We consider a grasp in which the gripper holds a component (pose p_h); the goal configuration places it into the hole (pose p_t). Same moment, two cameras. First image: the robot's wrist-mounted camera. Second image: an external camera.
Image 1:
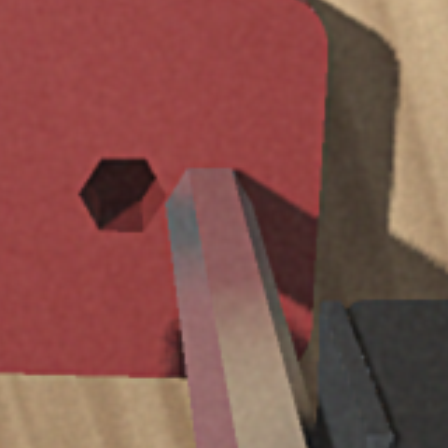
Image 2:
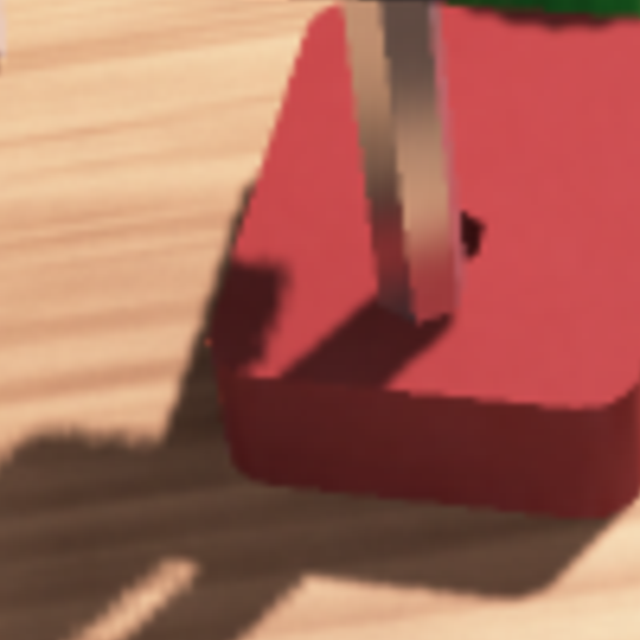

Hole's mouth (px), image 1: (122, 195)
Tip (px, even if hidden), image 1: (208, 202)
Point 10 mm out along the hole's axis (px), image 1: (123, 224)
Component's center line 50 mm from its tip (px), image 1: (249, 400)
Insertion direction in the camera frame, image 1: [-0.02, -0.19, 0.98]
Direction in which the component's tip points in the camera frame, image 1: [-0.02, -0.20, 0.98]
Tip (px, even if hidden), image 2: (423, 293)
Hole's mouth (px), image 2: (441, 236)
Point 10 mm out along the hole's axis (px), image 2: (434, 165)
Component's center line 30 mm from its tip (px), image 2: (398, 70)
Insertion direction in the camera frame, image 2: [0.12, 0.78, 0.61]
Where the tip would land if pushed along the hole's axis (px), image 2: (423, 301)
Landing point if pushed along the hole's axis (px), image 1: (207, 199)
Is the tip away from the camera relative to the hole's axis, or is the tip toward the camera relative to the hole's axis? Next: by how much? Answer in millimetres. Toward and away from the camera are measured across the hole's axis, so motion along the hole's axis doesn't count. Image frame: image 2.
Toward, 9 mm
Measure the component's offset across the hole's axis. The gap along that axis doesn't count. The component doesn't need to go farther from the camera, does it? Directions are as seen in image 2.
Yes, it does.
